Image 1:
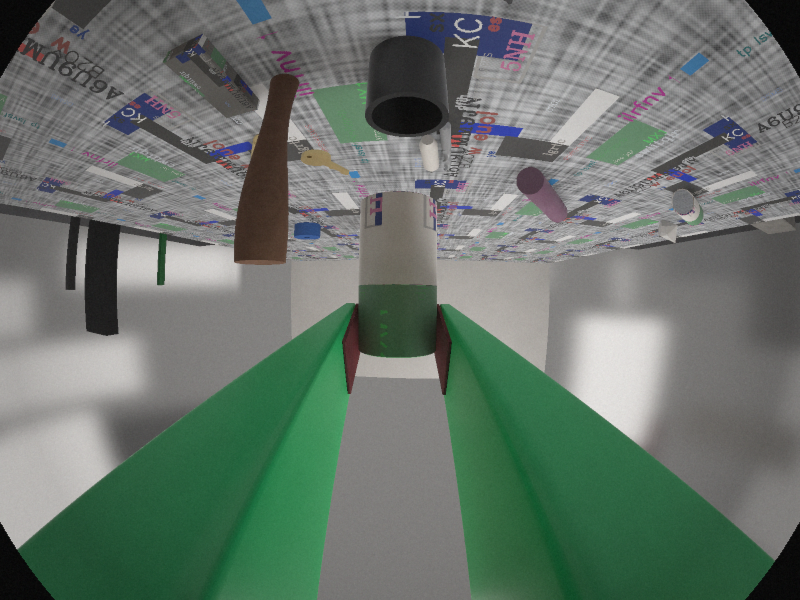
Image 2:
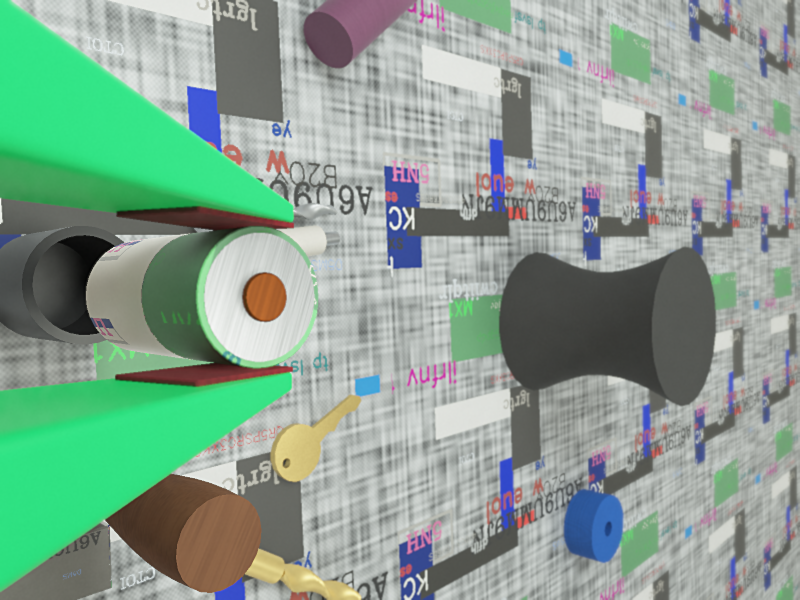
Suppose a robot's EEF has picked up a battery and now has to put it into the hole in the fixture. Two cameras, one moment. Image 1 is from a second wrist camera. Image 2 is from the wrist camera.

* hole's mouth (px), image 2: (86, 285)
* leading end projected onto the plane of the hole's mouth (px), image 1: (399, 114)
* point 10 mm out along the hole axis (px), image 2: (101, 285)
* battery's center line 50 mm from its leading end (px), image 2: (263, 297)
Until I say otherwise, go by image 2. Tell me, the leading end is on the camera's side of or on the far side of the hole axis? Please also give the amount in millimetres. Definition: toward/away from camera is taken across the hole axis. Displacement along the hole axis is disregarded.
camera's side, 2 mm
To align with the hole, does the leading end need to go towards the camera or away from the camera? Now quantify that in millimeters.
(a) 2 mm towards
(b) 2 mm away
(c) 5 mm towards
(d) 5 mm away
b
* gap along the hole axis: 37 mm
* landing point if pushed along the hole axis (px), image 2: (80, 295)
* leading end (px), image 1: (398, 203)
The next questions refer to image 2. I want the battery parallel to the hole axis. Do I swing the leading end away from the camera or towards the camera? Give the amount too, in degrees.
towards, 1°
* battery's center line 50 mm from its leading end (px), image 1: (397, 350)
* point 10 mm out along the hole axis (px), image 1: (406, 138)
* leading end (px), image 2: (142, 296)
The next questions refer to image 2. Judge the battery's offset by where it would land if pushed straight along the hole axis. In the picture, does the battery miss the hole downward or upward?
It misses downward in the picture.
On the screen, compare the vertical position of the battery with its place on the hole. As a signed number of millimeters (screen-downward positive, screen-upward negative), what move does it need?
-3 mm
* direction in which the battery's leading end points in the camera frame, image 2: [-0.71, -0.01, 0.71]
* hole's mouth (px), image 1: (407, 117)
